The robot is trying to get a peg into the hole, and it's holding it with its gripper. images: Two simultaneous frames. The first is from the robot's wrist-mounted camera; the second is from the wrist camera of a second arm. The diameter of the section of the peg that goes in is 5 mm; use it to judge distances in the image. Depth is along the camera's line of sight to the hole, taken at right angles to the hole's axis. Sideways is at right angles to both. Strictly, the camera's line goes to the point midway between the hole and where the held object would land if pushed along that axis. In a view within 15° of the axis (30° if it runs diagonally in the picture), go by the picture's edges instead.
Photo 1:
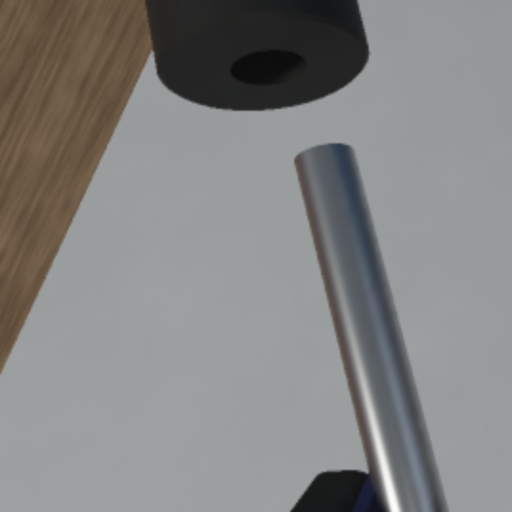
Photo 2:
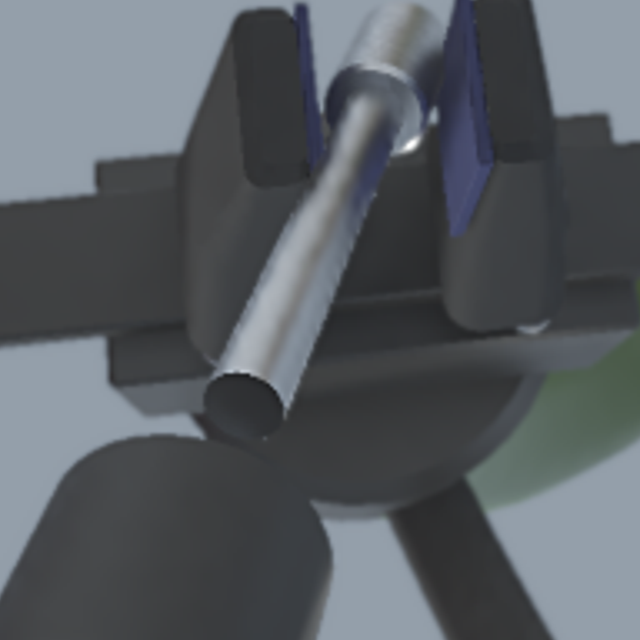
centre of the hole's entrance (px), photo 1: [269, 67]
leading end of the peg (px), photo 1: [324, 156]
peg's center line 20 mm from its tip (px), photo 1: [379, 373]
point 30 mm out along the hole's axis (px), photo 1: [339, 407]
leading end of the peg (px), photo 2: [243, 406]
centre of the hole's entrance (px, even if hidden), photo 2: [191, 544]
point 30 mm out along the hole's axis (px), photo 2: [303, 258]
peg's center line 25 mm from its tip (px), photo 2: [337, 196]
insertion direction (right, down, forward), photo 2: [-0.11, 0.49, -0.87]
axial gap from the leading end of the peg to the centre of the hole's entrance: 8 mm
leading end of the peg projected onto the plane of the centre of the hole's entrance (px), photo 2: [209, 492]
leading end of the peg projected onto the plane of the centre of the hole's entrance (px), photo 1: [308, 80]
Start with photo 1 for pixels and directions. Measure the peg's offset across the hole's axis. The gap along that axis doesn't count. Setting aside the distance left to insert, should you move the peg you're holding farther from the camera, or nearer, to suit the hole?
Nearer
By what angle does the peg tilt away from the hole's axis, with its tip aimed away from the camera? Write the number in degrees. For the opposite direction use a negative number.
0.9
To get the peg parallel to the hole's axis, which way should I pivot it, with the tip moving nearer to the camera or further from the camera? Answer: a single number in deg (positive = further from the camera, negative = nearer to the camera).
-0.9
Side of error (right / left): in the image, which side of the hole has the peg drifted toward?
Right
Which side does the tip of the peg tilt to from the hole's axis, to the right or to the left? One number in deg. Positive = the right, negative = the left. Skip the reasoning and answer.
-1.5
